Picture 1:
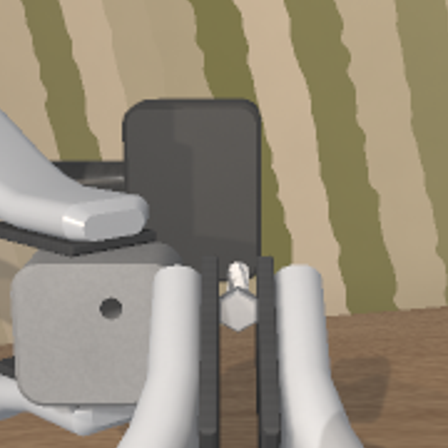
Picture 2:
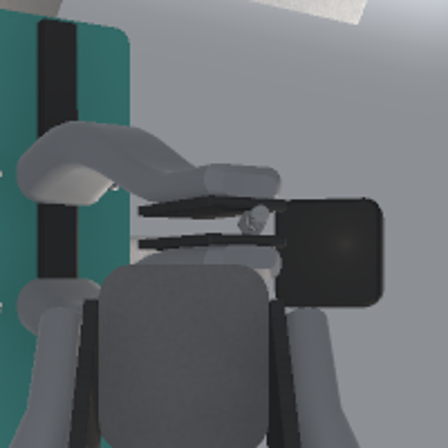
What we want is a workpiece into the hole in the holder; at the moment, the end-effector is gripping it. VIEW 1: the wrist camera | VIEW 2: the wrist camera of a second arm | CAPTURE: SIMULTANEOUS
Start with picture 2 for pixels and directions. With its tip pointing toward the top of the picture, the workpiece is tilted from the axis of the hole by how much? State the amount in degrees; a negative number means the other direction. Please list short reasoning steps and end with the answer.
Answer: Tip at (260, 213)
20 mm back along its center line: (251, 223)
If it were straight, that would be at (251, 222)
The difference has a component of 1.0 px toward the bottom of the picture
At about 5.35 px/mm, that's 1.0 / 5.35 = 0.2 mm
Its back end leans asin(0.2 / 20) = 1° that way, so its tip points toward the top of the picture
Answer: 1

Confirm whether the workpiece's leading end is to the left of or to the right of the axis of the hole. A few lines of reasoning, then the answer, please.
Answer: Tip at (260, 213), hole at (213, 335)
Gap along the axis ≈ 10.6 mm
Pushed straight in, it lands at (266, 208)
Its miss has a component of 52.7 px to the right
Scale that way ≈ 6.46 px/mm
Offset = 52.7 / 6.46 = 8.2 mm
Answer: right

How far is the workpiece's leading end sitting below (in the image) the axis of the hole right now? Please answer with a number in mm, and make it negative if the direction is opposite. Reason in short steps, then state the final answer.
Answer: Tip at (260, 213), hole at (213, 335)
Gap along the axis ≈ 10.6 mm
Pushed straight in, it lands at (266, 208)
Its miss has a component of 126.7 px toward the top of the picture
Scale that way ≈ 6.46 px/mm
Offset = 126.7 / 6.46 = 19.6 mm
Answer: -19.6

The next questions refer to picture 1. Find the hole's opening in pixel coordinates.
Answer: (111, 308)

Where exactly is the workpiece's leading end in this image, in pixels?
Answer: (238, 271)

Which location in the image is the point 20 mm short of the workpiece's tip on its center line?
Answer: (238, 307)

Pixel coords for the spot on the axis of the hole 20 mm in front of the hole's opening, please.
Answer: (94, 347)

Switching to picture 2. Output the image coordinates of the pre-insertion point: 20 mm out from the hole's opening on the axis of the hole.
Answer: (209, 329)

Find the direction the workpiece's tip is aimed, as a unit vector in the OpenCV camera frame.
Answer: [0.00, 0.02, -1.00]

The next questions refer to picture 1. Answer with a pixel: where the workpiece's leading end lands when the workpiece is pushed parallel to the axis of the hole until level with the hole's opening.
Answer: (237, 256)

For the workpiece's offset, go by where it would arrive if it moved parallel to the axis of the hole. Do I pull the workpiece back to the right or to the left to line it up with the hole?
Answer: left

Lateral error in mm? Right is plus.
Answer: 19.5 mm
